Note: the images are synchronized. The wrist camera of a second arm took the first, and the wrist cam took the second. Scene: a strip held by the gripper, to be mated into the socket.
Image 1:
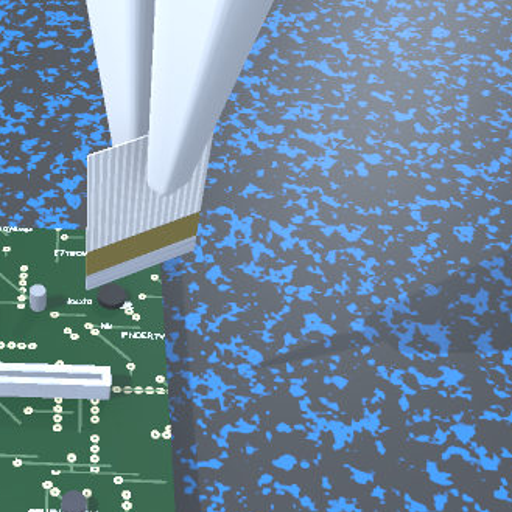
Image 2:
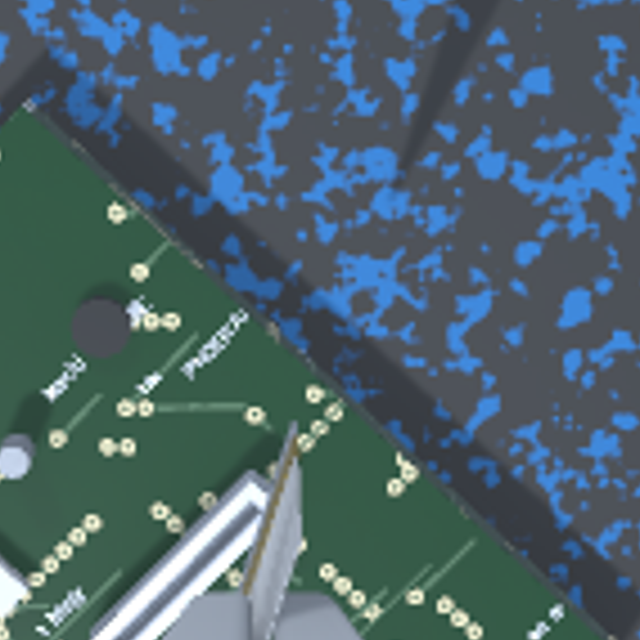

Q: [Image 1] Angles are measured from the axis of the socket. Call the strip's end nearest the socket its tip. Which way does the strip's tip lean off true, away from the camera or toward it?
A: Away
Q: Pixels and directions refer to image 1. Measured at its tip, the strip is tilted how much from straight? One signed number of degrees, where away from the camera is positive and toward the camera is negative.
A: +2°
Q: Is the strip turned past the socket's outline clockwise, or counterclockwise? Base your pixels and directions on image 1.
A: counterclockwise
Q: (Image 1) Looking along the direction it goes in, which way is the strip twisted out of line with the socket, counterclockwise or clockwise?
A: It's twisted 26° counterclockwise out of line.
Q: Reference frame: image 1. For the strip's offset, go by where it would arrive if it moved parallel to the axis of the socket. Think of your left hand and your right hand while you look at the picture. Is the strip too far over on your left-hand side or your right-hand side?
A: It's too far over on the right-hand side.
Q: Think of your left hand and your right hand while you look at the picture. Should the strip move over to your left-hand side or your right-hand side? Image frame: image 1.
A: It should move over to the left-hand side.
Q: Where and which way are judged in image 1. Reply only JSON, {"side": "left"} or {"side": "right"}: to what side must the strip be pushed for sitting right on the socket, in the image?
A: {"side": "left"}
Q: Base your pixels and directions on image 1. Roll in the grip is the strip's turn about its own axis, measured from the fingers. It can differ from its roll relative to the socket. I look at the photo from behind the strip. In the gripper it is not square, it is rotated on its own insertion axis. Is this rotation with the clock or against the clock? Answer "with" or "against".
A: with
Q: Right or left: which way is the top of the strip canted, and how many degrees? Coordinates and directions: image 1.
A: Left, 2 degrees
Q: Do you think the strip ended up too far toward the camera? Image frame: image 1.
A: No
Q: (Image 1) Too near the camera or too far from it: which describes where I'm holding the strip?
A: Too far from it.
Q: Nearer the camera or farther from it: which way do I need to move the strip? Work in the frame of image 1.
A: Nearer the camera.
